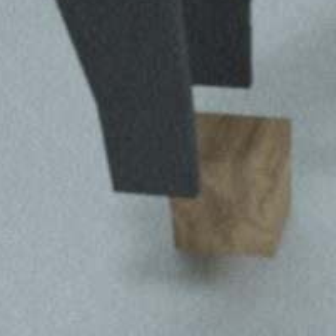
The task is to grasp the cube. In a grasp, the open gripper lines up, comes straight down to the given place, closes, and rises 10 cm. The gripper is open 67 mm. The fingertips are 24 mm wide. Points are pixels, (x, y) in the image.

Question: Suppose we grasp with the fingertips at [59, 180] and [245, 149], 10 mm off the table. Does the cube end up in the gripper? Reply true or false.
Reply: false
